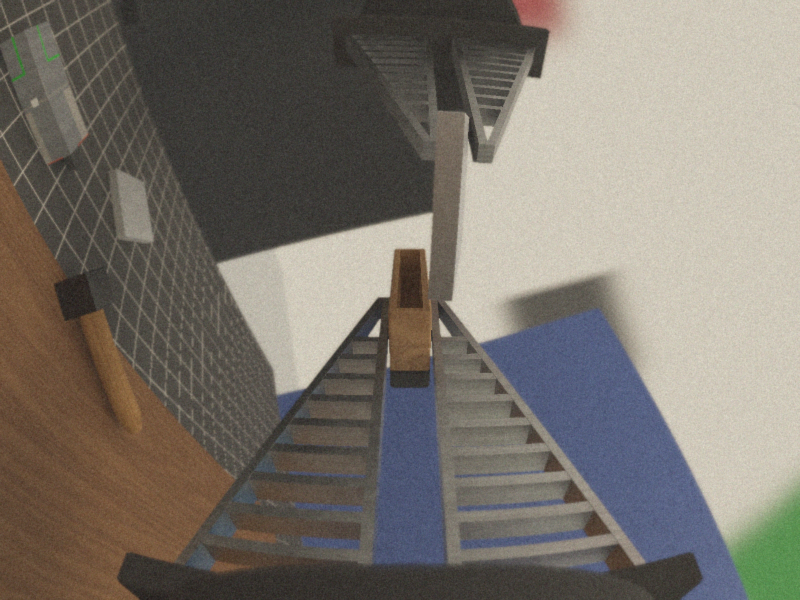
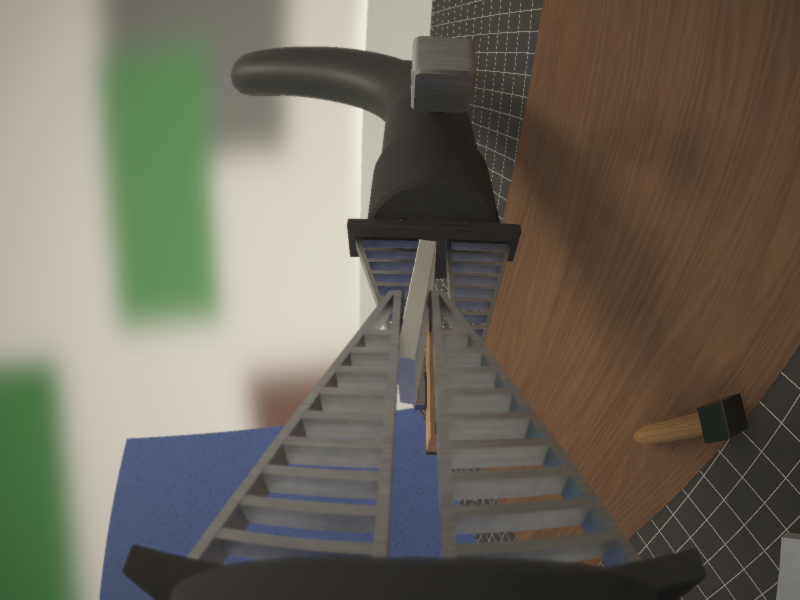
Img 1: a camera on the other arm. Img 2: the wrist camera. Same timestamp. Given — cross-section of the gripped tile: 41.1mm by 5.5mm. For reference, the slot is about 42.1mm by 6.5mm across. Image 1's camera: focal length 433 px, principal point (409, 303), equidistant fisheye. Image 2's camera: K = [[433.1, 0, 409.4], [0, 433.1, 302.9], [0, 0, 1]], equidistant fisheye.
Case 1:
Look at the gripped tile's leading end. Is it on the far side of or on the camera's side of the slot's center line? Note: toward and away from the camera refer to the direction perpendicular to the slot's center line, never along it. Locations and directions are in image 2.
far side
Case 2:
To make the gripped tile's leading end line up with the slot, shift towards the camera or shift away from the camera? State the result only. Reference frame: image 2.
towards
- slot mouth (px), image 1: (409, 274)
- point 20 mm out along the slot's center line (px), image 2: (448, 356)
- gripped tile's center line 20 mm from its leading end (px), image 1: (452, 196)
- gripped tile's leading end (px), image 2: (417, 352)
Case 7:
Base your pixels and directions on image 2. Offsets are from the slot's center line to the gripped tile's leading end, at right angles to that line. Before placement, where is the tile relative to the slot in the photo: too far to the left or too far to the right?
It's too far to the left.
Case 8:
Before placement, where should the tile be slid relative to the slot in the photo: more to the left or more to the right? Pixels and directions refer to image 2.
It should be slid more to the right.
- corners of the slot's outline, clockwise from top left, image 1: (400, 250), (419, 250), (423, 307), (396, 307)
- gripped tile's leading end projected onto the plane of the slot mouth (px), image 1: (446, 288)
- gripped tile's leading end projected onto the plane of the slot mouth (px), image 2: (416, 358)
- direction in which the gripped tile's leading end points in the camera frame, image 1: [-0.04, 0.92, 0.40]
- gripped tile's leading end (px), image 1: (447, 271)
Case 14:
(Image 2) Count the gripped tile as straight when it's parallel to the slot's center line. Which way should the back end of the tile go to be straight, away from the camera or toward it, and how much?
Away from the camera, 3 degrees.
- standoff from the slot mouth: 5.0 mm
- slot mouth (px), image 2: (442, 380)
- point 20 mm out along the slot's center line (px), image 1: (409, 207)
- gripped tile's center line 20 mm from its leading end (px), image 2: (417, 327)
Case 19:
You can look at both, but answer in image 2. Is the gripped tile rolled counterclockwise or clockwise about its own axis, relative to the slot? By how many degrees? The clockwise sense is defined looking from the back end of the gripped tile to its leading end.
9° clockwise
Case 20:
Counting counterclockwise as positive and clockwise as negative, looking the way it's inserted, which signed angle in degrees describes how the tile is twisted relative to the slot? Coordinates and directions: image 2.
-9°
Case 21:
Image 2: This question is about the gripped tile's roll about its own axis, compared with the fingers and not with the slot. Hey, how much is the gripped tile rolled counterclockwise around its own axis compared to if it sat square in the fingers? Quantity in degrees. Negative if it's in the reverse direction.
-9
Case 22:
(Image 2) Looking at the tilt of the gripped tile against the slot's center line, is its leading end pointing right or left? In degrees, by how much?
2° right
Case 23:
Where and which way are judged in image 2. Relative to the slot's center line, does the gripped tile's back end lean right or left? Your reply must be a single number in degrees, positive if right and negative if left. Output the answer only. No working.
-2
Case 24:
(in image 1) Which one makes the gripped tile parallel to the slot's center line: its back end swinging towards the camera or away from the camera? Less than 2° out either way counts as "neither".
towards
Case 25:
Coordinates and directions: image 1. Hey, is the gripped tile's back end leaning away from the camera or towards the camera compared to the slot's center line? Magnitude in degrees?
3° away
